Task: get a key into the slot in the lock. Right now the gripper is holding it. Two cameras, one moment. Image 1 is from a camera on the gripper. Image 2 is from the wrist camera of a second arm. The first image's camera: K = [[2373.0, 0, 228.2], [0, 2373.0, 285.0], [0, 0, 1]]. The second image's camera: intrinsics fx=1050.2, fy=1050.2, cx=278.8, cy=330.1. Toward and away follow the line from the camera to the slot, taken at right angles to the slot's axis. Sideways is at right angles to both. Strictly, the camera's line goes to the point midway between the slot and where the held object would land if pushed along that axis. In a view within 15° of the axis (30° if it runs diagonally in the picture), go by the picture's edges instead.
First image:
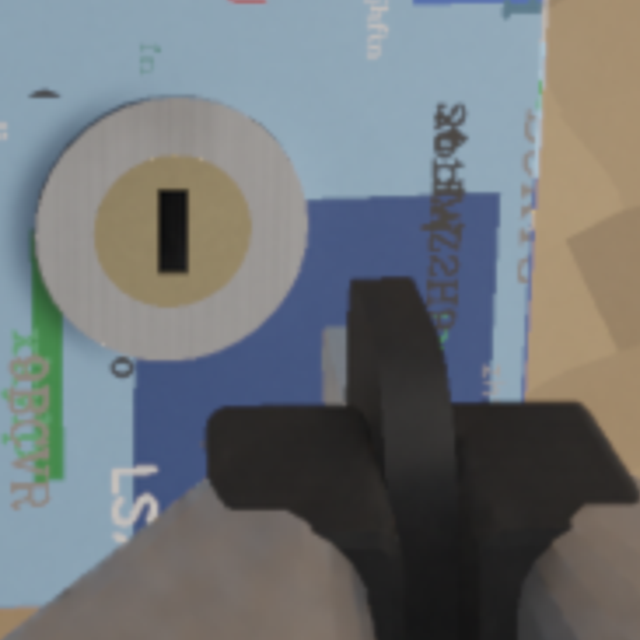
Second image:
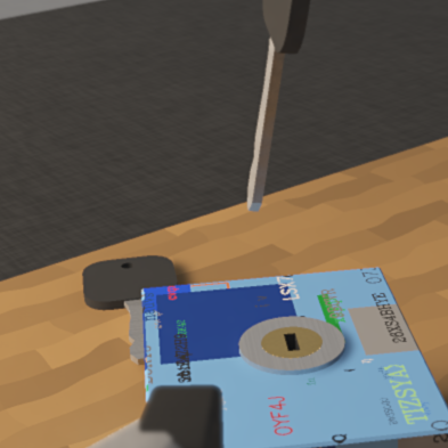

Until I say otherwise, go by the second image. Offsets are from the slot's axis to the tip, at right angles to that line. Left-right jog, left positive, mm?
-6 mm
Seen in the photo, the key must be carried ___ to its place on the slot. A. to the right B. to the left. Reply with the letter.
A
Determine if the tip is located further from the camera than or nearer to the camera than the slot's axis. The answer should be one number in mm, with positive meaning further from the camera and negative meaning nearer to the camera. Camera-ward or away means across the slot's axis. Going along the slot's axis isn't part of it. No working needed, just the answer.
0
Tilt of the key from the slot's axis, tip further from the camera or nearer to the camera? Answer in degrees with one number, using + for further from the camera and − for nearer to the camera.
6
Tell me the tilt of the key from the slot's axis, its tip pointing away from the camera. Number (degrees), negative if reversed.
6
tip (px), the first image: (336, 363)
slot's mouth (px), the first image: (172, 231)
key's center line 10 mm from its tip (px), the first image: (345, 400)
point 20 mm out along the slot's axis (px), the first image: (216, 316)
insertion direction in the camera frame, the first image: [-0.17, -0.31, 0.93]
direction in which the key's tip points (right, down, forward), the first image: [-0.01, -0.20, 0.98]
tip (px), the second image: (252, 208)
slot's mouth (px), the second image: (291, 342)
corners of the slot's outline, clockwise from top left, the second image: (283, 334), (295, 333), (300, 350), (288, 351)
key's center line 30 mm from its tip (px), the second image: (275, 54)
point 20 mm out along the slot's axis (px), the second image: (288, 251)
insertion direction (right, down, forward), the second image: [0.03, 0.87, 0.50]
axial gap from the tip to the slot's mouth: 29 mm
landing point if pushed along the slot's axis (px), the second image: (259, 344)
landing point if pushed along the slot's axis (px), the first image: (255, 232)
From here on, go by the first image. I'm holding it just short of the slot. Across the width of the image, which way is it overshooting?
To the right.
